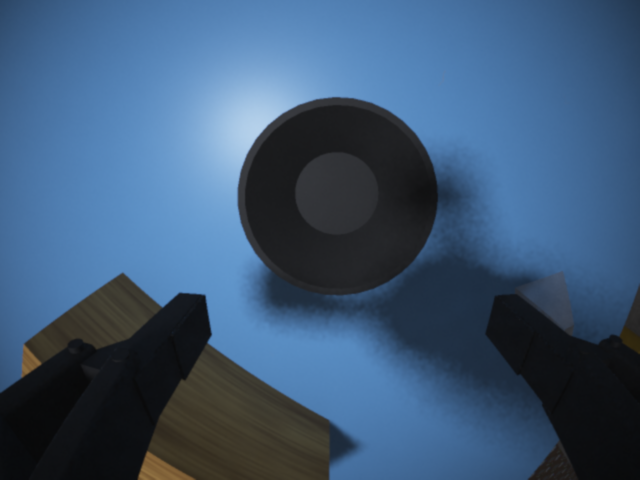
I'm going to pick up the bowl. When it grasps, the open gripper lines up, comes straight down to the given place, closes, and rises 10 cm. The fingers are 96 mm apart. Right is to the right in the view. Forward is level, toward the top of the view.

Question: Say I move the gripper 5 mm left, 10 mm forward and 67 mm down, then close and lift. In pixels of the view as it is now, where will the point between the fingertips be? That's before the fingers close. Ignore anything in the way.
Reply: (335, 236)

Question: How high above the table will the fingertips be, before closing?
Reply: 6 mm

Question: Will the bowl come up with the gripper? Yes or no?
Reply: Yes

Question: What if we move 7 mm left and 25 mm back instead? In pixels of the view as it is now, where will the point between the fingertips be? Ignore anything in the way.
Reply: (332, 378)

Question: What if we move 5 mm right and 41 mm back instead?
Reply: (361, 408)
